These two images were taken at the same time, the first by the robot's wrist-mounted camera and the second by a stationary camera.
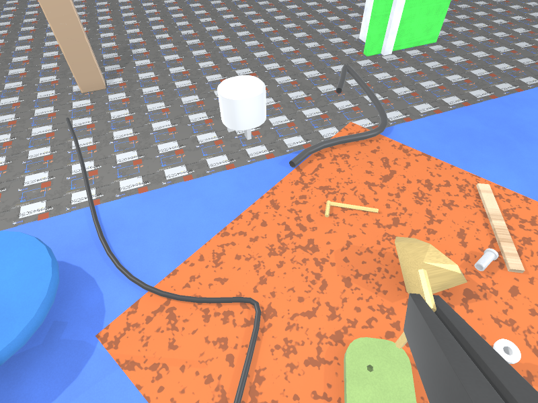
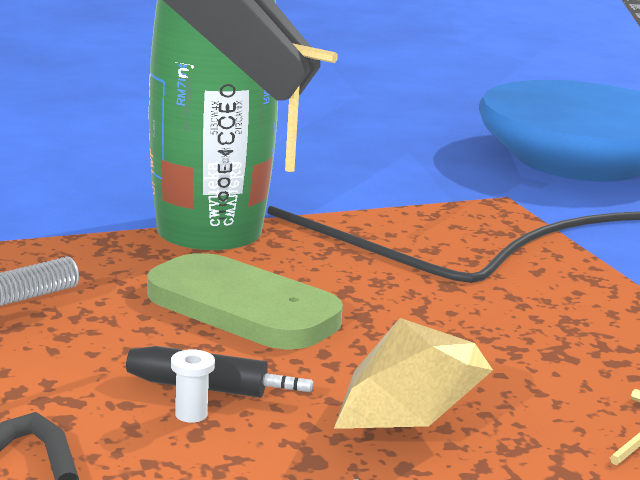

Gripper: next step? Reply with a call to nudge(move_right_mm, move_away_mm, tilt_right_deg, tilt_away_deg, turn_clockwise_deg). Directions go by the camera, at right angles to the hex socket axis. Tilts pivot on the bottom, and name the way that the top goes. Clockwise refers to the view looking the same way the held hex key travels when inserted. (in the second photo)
nudge(3.6, 0.6, 0, 0, 3)
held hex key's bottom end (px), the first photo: [399, 345]
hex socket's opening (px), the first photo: [370, 368]
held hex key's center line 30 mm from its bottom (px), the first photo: [422, 314]
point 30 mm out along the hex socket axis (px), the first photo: [384, 348]
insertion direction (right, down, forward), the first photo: [0.01, 0.67, 0.74]
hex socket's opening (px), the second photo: [293, 299]
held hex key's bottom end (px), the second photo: [289, 170]
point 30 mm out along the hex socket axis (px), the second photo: [299, 211]
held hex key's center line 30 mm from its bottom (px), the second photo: [295, 74]
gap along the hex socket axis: 43.2 mm
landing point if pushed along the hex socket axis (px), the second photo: [282, 299]
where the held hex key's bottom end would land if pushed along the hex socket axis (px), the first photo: [375, 374]

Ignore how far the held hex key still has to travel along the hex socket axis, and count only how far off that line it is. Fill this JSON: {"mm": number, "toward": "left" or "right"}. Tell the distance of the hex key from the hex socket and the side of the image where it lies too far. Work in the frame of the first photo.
{"mm": 2.2, "toward": "right"}
